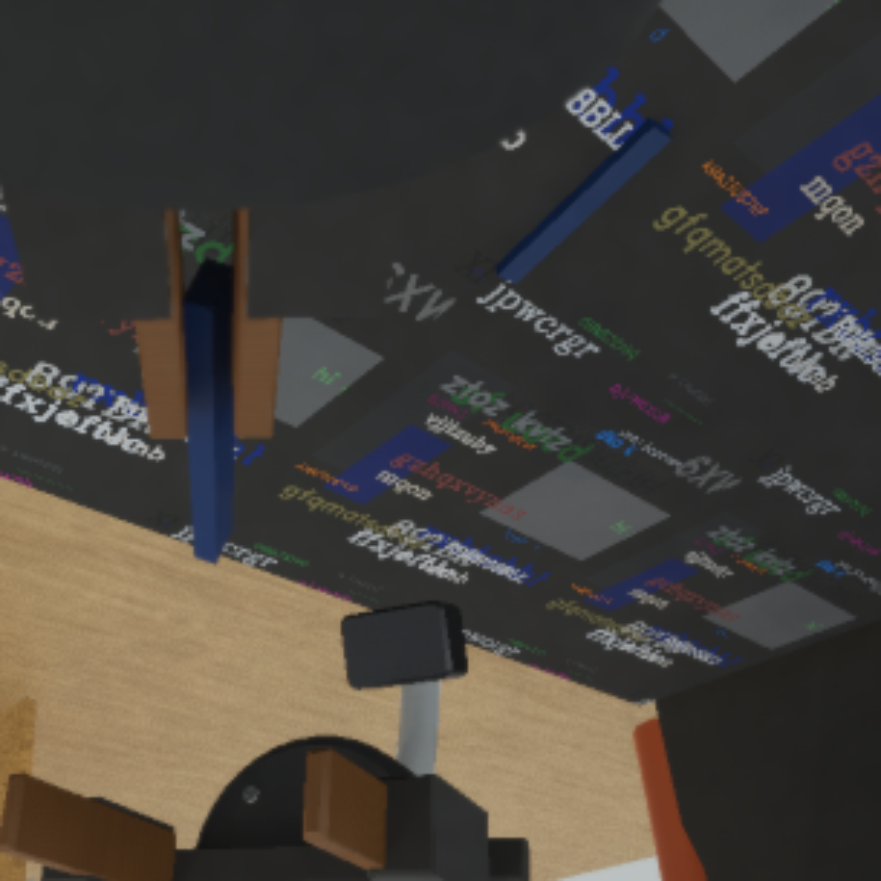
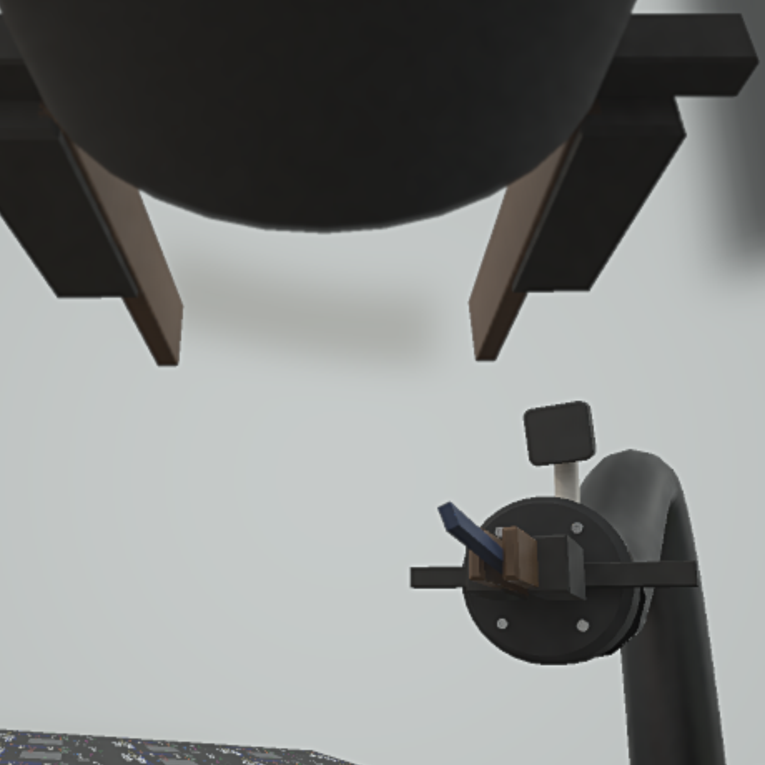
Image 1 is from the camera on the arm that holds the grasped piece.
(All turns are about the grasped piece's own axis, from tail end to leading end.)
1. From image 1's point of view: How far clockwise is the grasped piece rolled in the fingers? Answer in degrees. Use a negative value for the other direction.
23

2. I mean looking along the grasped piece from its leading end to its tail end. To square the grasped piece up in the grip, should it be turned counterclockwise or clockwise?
Clockwise

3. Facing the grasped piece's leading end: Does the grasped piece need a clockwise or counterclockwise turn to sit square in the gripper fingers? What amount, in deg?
23 degrees clockwise

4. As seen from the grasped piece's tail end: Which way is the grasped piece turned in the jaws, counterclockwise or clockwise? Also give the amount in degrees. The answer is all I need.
23 degrees clockwise
